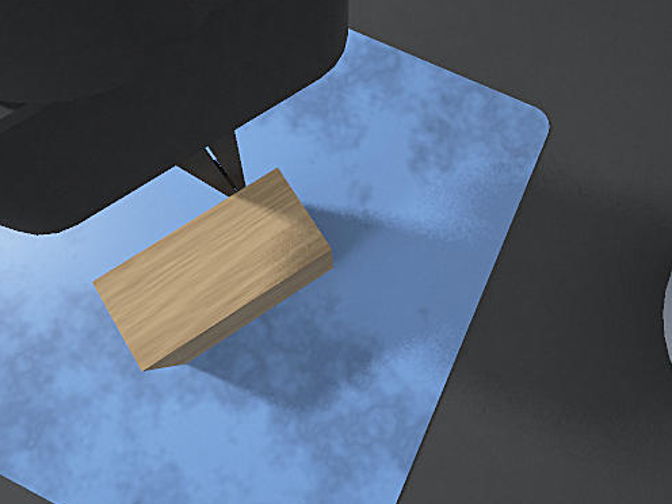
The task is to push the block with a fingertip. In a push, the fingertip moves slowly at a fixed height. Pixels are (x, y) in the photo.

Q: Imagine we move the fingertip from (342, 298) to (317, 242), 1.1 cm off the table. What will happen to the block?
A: It slides, and turns counterclockwise by about 20° (seen from above).
